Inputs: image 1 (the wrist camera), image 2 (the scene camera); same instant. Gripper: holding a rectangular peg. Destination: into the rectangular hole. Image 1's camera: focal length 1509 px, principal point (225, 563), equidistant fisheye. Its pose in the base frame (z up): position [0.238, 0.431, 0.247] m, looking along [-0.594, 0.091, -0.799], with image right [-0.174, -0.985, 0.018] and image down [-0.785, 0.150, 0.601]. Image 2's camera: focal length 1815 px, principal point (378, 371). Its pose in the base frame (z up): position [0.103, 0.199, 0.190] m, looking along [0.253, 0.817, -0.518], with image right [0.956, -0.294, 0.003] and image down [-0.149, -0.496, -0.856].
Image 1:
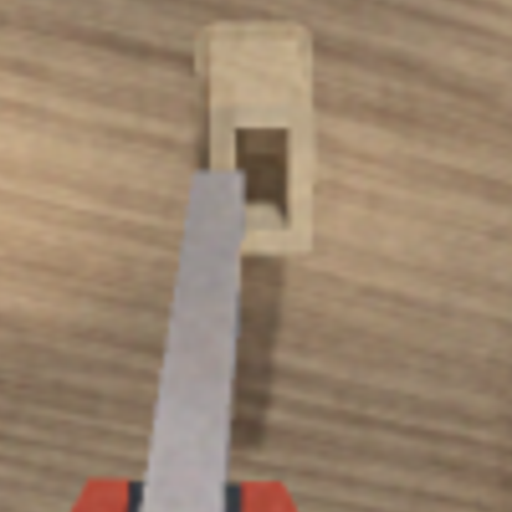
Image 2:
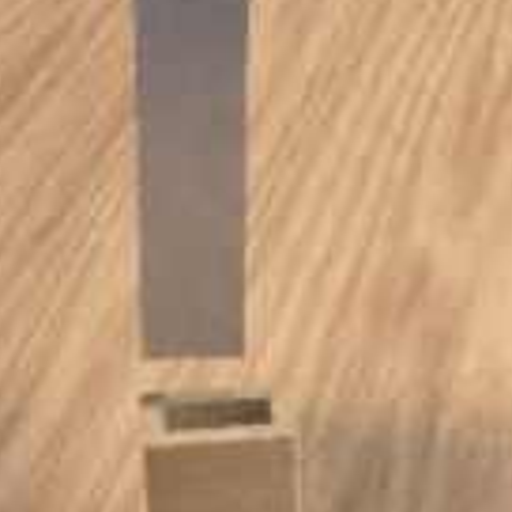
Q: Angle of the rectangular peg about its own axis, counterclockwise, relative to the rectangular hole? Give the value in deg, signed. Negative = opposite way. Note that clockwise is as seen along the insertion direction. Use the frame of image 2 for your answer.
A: -3
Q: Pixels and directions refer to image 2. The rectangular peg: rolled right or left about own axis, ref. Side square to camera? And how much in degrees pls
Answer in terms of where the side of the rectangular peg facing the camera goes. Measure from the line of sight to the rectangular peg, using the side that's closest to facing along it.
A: 0°
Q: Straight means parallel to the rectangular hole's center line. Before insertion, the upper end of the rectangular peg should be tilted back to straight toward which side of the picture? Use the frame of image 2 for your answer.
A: Left
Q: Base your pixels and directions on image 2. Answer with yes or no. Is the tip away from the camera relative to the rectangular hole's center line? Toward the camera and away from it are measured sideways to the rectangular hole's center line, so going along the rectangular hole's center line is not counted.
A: yes
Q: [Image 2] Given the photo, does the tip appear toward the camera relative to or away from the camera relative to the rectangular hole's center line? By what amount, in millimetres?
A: 6.7 mm away
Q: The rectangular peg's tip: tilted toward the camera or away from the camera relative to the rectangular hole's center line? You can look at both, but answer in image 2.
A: toward
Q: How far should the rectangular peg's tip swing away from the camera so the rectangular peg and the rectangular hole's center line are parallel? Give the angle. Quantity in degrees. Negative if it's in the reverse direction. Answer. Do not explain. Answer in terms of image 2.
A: 3
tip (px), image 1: (217, 223)
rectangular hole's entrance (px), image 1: (262, 180)
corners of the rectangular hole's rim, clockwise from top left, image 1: (234, 129), (288, 127), (289, 230), (236, 232)
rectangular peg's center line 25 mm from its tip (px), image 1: (210, 292)
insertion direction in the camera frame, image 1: [-0.02, -0.60, 0.80]
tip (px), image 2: (192, 348)
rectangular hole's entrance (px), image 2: (218, 414)
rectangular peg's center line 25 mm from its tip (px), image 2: (192, 200)
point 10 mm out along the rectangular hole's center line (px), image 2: (215, 359)
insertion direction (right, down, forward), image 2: [0.00, 0.86, 0.52]
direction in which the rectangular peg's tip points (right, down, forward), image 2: [-0.04, 0.88, 0.47]
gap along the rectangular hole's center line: 8.2 mm
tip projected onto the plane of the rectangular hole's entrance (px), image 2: (195, 392)
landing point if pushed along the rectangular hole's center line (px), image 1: (216, 201)
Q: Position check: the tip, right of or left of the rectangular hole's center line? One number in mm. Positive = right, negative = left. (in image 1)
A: -7.0
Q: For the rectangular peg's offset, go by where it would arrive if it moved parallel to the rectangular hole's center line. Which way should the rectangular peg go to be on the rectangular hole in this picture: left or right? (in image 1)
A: right
